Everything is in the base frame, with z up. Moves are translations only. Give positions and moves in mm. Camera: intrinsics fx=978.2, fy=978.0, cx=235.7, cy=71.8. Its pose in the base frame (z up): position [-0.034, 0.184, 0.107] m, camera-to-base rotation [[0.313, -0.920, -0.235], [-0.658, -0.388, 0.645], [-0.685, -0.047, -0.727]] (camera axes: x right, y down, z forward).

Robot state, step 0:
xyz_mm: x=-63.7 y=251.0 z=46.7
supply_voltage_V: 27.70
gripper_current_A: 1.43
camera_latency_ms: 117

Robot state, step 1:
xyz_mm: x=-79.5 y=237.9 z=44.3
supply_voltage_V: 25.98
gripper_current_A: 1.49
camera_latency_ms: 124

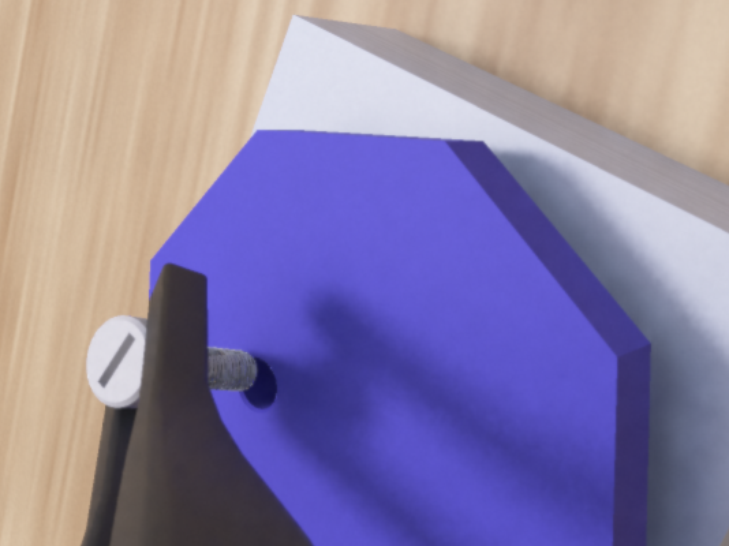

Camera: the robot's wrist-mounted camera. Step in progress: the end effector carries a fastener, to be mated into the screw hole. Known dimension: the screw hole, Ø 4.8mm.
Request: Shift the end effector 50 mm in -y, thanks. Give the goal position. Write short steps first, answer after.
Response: Now at x=-79.5 y=237.9 z=44.3
Move by x=0.0 y=-50.0 z=0.0
x: -79.5 + 0.0 = -79.5
y: 237.9 - 50.0 = 187.9
z: 44.3 + 0.0 = 44.3
Answer: x=-79.5 y=187.9 z=44.3

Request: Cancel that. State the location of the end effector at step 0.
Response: x=-63.7 y=251.0 z=46.7
